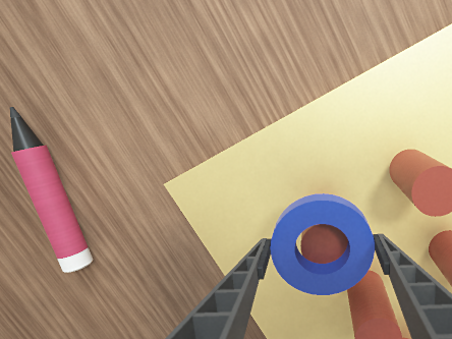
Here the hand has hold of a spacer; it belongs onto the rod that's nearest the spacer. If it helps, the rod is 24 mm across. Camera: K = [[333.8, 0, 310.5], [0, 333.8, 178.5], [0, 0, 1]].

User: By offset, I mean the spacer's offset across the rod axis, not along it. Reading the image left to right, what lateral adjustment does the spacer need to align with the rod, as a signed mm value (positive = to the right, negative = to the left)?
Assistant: +2 mm
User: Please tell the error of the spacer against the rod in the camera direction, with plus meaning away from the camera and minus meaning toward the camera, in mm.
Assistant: -4 mm
